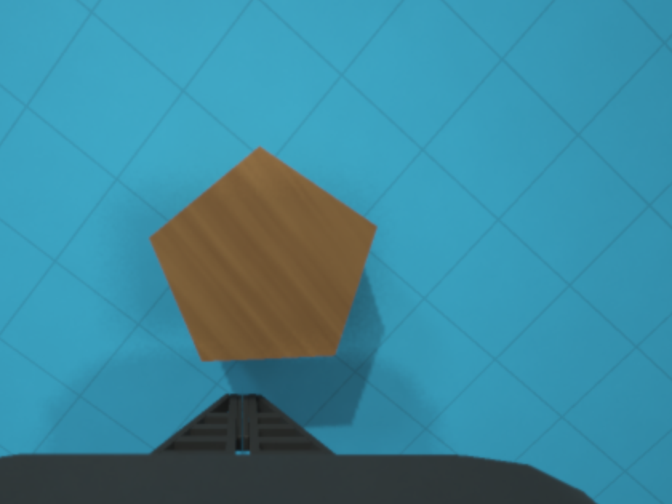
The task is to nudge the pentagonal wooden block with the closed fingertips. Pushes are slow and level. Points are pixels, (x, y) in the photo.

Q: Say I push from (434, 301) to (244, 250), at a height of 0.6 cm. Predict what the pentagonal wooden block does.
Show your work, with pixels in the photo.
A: In the photo, it goes mostly left.
The center of mass is at (262, 259). Projected to the push's height, it's at (260, 255).
The push's line passes through the center of mass.
Pushing left, through the center of mass, slides it with almost no turn.
Answer: It slides along with almost no turn.
